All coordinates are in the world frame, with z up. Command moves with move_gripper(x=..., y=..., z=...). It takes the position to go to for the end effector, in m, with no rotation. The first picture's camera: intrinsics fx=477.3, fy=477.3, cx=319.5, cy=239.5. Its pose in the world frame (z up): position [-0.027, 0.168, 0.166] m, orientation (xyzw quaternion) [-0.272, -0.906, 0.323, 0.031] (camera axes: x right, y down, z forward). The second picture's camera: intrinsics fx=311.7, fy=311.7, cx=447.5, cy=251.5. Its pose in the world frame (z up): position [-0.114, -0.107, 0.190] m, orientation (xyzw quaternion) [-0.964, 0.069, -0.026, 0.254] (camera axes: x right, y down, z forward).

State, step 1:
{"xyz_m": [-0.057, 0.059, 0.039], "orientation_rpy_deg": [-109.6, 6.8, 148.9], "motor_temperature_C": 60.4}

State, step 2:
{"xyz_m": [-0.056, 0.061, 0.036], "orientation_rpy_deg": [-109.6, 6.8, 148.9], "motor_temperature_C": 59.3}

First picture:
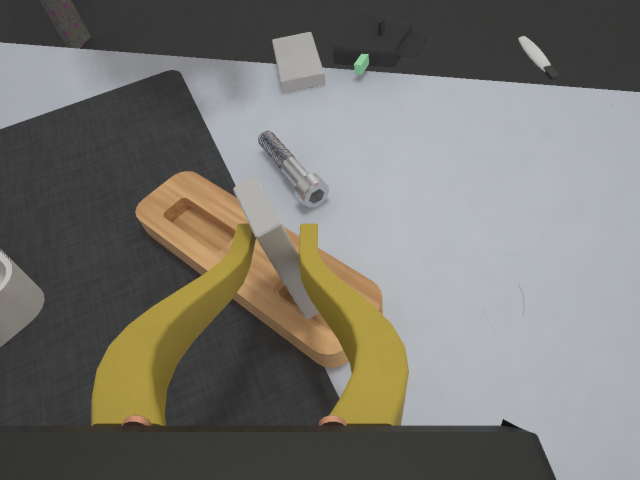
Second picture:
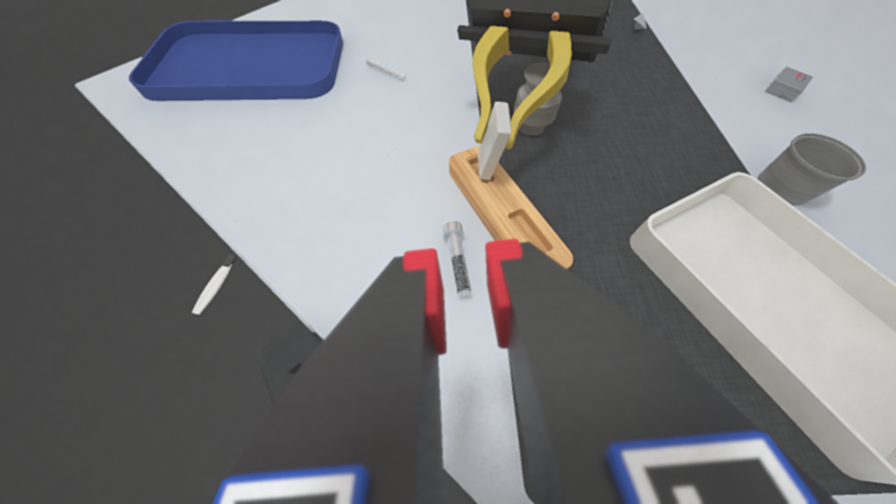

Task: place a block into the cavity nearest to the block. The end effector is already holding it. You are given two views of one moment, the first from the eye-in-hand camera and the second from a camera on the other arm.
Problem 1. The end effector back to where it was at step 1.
move_gripper(x=-0.057, y=0.059, z=0.039)
